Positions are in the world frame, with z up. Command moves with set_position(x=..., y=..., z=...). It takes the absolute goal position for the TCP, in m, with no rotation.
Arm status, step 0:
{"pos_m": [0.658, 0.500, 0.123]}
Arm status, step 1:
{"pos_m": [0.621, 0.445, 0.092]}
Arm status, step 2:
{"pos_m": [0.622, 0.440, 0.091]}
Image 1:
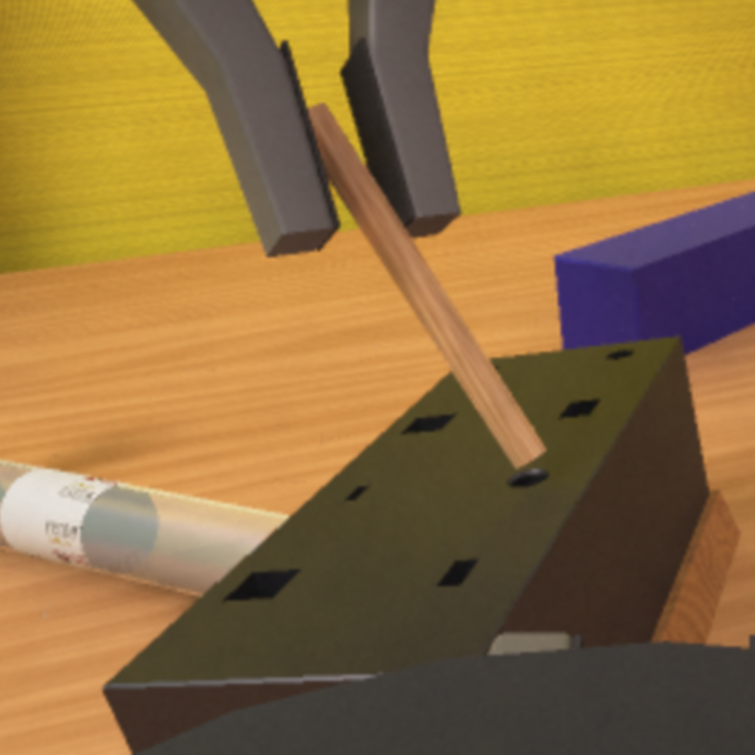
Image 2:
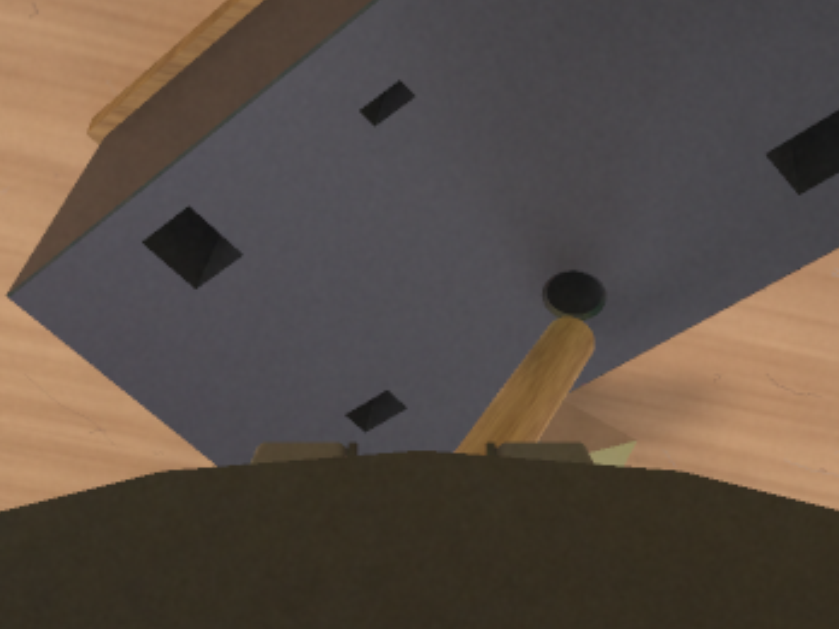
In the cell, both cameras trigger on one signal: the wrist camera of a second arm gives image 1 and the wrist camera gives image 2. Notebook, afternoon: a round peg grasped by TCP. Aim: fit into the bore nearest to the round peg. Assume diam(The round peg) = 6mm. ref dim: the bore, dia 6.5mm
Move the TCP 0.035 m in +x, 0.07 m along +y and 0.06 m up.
set_position(x=0.657, y=0.510, z=0.151)
